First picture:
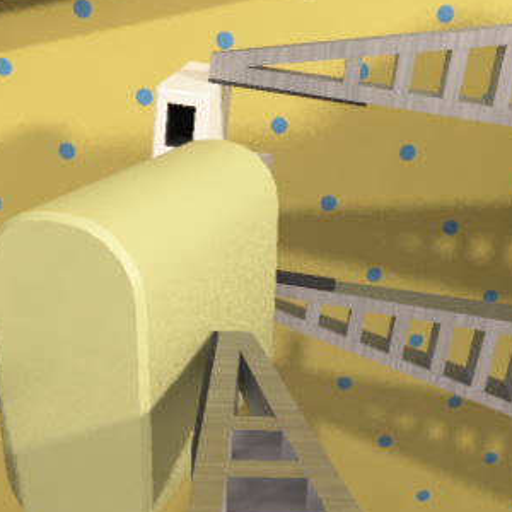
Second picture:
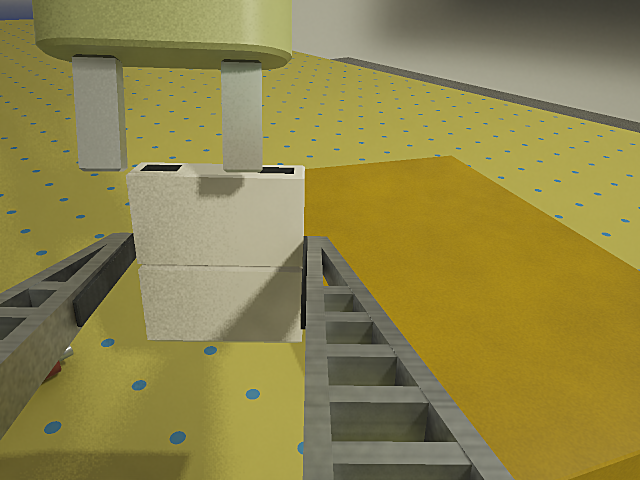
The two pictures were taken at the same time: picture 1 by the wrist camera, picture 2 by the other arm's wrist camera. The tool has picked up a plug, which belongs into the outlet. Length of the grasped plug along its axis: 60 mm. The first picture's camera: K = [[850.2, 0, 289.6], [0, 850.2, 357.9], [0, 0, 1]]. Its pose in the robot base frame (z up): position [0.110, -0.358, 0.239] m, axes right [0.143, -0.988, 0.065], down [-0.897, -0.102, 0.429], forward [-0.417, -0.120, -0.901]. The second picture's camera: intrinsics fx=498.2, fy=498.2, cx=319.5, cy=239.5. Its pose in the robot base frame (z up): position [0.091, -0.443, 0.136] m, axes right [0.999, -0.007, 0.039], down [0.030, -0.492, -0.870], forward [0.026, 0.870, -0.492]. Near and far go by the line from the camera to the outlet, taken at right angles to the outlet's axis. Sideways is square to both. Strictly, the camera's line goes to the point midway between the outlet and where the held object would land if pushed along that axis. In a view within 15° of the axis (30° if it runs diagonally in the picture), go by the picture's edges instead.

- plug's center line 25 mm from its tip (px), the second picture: (169, 8)
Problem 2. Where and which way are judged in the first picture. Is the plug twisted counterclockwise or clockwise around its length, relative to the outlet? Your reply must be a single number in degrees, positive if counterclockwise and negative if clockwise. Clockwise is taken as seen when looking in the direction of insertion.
+5.8
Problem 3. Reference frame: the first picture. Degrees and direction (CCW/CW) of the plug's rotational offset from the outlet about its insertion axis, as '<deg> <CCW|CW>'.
5.8 CCW
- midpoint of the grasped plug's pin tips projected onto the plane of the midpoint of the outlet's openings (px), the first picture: (259, 232)
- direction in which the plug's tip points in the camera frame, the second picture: [-0.01, 0.99, 0.16]
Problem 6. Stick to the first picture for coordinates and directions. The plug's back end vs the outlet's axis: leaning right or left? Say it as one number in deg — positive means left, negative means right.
+13.5
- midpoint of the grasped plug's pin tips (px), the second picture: (174, 171)
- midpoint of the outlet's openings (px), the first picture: (174, 193)
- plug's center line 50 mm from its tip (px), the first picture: (114, 357)
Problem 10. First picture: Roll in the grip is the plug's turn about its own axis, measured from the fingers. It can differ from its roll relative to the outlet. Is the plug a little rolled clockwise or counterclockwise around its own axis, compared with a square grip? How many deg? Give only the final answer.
clockwise, 0.4°
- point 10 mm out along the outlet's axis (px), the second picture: (216, 116)
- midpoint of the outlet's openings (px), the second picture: (219, 169)
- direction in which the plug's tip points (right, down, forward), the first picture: [0.29, -0.39, 0.88]
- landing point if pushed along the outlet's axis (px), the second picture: (176, 192)
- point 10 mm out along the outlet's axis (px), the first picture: (163, 210)
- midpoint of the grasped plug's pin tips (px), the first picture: (257, 239)
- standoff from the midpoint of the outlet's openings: 0.0035 m
